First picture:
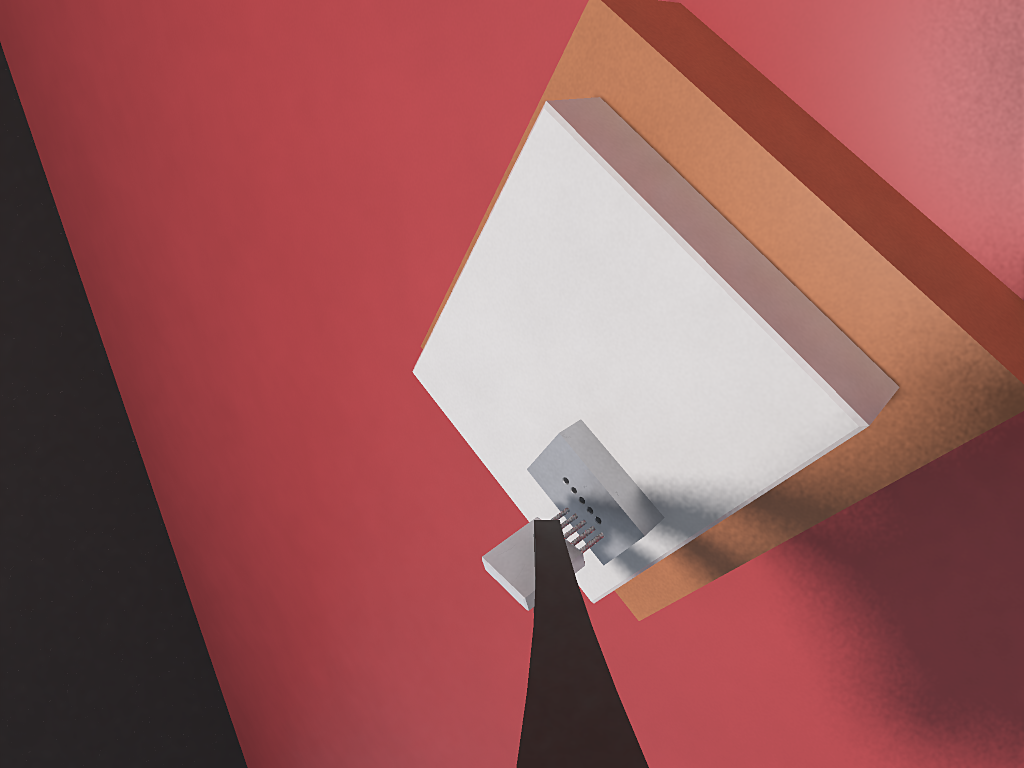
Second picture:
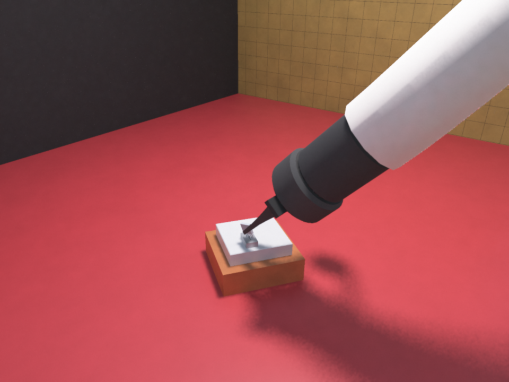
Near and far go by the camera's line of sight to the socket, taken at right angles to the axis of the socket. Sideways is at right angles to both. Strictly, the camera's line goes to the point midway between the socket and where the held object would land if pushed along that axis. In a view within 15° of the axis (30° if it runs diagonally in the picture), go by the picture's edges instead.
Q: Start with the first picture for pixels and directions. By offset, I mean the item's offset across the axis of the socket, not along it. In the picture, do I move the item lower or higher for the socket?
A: Move it higher in the picture.
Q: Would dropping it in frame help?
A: No
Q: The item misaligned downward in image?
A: Yes
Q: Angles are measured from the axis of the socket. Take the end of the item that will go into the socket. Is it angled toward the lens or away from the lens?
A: Toward the lens
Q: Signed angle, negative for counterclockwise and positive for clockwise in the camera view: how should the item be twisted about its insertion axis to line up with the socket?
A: 37°
